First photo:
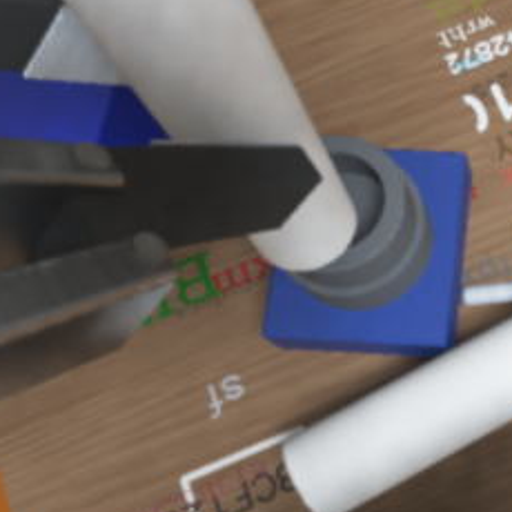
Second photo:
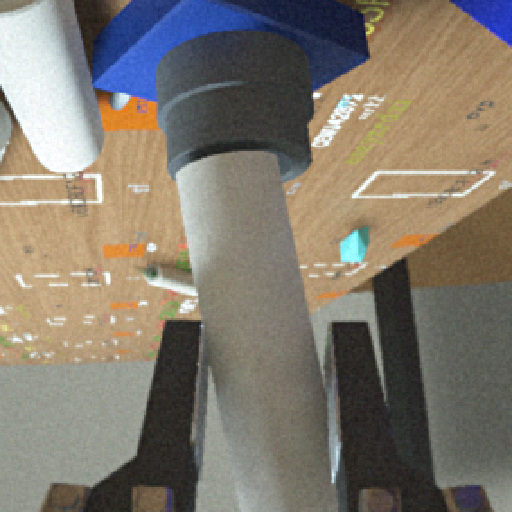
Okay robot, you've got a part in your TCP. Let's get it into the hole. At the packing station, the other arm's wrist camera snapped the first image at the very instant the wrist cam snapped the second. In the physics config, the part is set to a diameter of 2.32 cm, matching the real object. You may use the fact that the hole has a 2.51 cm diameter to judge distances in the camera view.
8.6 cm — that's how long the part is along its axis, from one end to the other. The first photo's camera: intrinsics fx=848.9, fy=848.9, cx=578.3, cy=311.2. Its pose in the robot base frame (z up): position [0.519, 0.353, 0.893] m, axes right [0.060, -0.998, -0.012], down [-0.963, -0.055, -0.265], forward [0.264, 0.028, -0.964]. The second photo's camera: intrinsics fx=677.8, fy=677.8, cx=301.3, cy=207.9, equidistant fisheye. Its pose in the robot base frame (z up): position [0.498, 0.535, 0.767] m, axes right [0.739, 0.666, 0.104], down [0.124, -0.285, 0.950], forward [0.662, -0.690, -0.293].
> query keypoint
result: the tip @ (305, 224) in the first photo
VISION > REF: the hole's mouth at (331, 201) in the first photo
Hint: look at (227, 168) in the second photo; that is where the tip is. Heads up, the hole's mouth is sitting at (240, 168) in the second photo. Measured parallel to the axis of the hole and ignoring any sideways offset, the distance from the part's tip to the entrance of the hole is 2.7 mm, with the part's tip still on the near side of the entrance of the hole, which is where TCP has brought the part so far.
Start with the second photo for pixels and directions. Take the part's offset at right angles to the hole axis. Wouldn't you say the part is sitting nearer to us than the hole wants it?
Yes
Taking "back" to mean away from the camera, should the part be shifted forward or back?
back
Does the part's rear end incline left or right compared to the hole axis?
Right
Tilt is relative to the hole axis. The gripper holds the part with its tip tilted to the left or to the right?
The tip is tilted to the left.
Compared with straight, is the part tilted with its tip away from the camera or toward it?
It's tilted with its tip toward the camera.
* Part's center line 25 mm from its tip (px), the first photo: (267, 164)
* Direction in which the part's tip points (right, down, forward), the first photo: [0.01, 0.39, 0.92]
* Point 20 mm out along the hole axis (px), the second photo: (246, 250)
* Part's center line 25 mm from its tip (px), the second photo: (247, 277)
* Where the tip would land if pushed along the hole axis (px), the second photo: (226, 157)
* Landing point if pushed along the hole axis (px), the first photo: (308, 229)
